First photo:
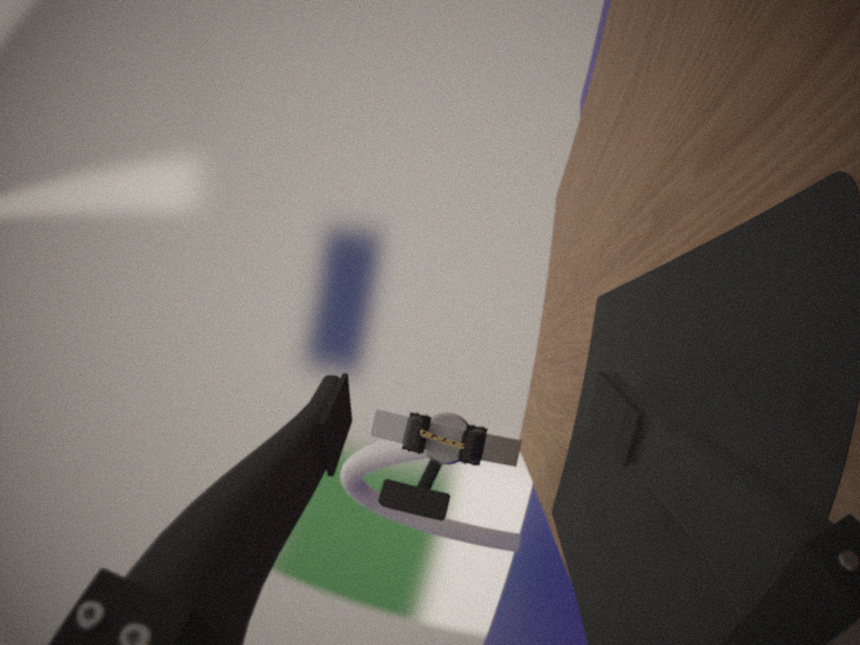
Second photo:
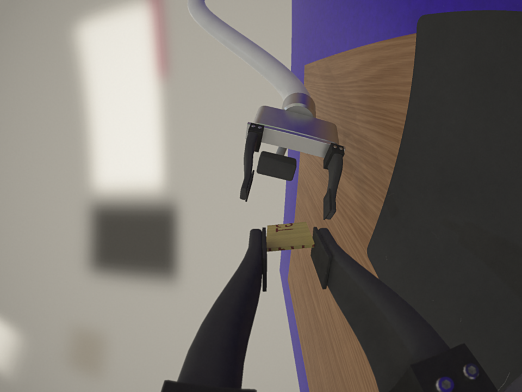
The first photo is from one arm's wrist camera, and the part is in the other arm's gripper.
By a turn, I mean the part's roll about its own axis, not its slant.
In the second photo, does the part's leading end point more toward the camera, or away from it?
away
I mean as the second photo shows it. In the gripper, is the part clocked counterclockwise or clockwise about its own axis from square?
counterclockwise
